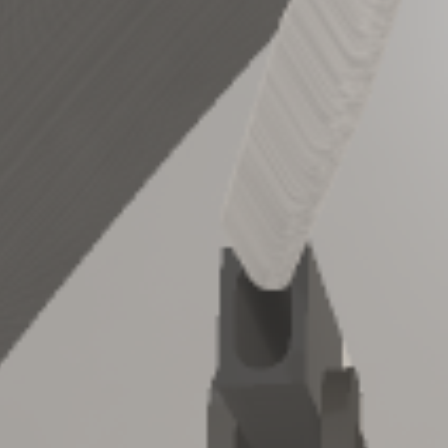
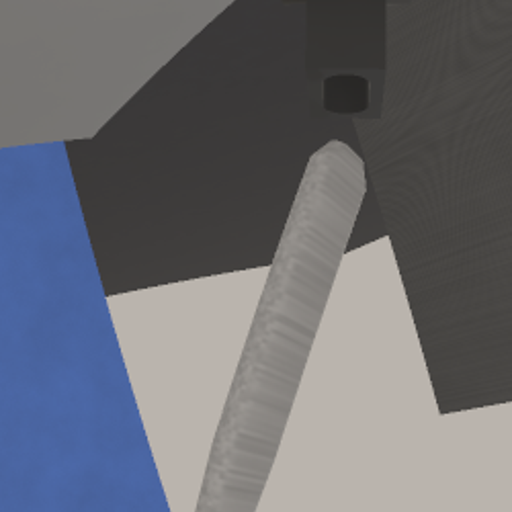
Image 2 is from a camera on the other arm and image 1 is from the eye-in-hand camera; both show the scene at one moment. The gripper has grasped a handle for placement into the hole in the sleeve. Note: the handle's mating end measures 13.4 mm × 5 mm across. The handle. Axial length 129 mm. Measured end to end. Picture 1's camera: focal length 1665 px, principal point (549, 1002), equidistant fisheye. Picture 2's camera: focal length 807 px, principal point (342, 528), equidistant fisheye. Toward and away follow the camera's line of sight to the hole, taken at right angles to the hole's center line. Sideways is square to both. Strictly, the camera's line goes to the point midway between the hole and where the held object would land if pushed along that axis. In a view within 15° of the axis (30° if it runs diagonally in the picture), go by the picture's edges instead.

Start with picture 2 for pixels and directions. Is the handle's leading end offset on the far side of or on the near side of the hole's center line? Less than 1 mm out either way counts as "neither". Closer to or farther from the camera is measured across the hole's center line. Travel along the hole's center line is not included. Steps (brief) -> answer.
Picture 2: leading end at (346, 151), hole at (345, 95)
Picture 1: leading end at (251, 257), hole at (262, 313)
Let g be the gap along the axis, d the offset away from picture 2's camera, and s the offset to the right in picture 2
s ≈ 0.2 mm
In picture 2 it looks 9.4 mm out along the axis: 0.92 g + 0.4 d = 9.4
In picture 1 it looks 7.3 mm out along the axis: 0.42 g + 0.83 d + 0.36 s = 7.3
Solving: g = 8.2 mm, d = 4.5 mm
Answer: far side

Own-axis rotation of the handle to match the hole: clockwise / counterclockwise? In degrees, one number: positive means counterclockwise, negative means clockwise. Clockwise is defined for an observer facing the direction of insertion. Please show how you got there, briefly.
Across its leading end, its midline runs from (339, 151) to (354, 152)
Matched to the hole, that would run from (337, 149) to (355, 154)
So it's rolled about 31° counterclockwise
Answer: -31

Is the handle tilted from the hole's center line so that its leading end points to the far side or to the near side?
far side
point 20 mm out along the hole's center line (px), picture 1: (235, 250)
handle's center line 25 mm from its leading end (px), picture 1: (281, 174)
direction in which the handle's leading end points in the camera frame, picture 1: [-0.30, -0.04, 0.95]
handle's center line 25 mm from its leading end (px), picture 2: (297, 292)
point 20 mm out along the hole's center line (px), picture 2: (345, 212)
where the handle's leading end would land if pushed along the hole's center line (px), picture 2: (346, 105)
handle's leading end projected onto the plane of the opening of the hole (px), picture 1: (262, 283)

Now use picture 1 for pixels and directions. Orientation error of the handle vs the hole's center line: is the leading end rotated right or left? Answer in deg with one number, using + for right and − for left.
-16
